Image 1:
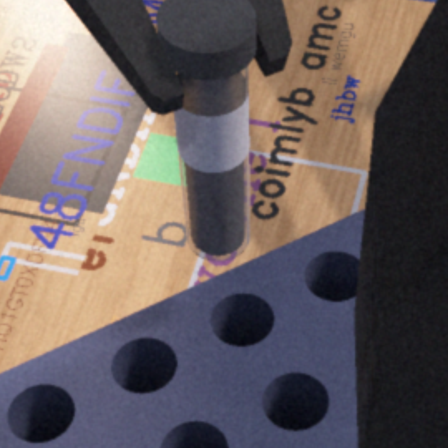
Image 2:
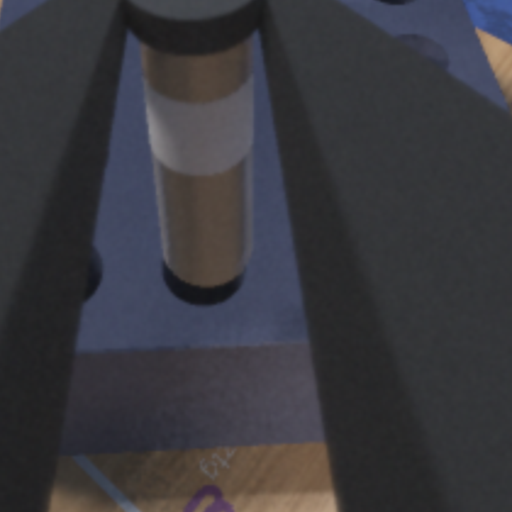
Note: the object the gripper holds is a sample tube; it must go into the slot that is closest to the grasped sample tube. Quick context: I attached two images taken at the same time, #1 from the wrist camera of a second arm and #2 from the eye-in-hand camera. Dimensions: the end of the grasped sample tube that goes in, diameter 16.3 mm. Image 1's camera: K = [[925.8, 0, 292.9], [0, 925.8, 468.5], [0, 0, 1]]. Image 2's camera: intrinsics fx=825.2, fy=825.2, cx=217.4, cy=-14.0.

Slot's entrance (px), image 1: x=242, y=319
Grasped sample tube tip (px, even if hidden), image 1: x=218, y=238
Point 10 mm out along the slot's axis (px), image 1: x=240, y=297
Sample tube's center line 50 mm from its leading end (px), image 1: x=209, y=81
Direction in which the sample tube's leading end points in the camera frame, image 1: [-0.04, 0.44, 0.90]
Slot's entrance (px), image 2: x=203, y=266
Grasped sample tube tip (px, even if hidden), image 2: x=207, y=248
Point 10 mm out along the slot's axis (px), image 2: x=204, y=239
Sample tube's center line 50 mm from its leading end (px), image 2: x=196, y=52
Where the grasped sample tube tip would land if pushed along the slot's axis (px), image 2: x=206, y=312
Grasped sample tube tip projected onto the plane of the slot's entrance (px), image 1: x=224, y=293

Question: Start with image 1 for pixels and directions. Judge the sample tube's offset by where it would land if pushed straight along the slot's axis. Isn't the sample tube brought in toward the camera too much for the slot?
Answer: No

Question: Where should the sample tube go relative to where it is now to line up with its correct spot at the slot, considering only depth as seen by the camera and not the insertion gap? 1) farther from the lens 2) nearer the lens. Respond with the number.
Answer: 2

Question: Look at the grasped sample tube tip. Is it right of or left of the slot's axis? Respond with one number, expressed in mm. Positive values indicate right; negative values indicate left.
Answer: -4.0

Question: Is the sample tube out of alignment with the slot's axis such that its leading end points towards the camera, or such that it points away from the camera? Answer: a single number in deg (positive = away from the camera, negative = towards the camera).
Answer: 0

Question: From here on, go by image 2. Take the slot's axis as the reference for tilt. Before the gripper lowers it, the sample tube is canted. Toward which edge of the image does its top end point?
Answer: Left
